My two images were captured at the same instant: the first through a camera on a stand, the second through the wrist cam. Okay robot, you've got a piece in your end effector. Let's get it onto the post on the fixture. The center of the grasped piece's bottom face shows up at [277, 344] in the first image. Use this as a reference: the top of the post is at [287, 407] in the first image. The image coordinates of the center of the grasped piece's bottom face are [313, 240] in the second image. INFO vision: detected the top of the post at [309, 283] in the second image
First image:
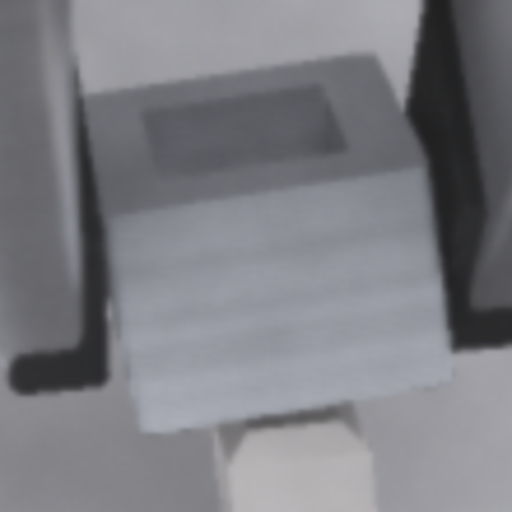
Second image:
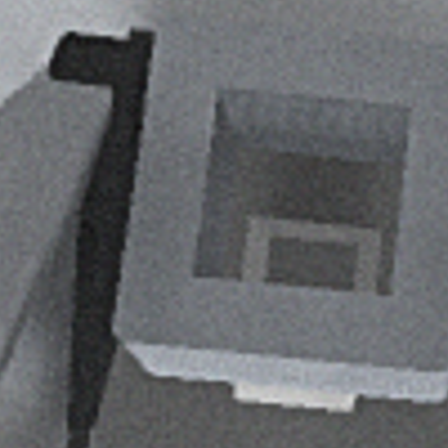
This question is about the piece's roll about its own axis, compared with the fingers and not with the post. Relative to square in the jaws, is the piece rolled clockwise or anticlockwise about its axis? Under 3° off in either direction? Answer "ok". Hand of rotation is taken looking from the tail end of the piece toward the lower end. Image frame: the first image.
ok

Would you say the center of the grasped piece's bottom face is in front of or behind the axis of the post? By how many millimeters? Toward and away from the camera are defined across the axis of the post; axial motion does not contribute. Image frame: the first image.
2.7 mm behind

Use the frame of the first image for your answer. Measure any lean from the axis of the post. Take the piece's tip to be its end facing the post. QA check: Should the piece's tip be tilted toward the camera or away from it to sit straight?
The tip should be tilted 3° toward the camera.

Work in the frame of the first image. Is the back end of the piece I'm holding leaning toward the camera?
Yes.
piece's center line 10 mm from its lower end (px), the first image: [258, 226]
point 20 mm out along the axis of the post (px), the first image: [266, 160]
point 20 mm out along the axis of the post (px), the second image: [317, 224]
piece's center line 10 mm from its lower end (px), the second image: [308, 213]
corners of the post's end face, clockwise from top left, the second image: [270, 235], [358, 245], [348, 331], [259, 321]
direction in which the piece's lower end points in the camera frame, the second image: [-0.06, 0.26, 0.96]
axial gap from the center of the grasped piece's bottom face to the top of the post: 4.2 mm
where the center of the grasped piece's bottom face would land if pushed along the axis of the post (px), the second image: [312, 251]
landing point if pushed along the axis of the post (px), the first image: [282, 393]

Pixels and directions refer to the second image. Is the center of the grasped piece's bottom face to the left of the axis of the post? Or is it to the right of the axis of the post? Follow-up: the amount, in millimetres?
0.2 mm right
